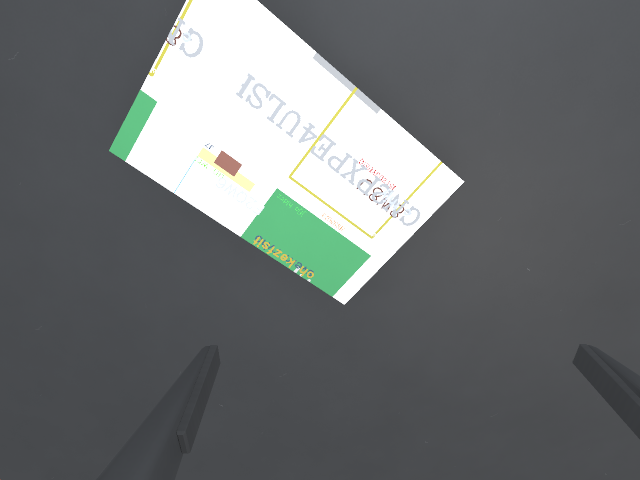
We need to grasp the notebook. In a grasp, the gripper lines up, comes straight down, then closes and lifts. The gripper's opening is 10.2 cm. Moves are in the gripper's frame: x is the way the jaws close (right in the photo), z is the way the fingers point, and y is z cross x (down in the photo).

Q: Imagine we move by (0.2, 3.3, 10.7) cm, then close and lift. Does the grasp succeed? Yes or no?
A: No

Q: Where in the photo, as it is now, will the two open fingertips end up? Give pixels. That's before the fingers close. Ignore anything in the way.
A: (275, 268) and (444, 267)
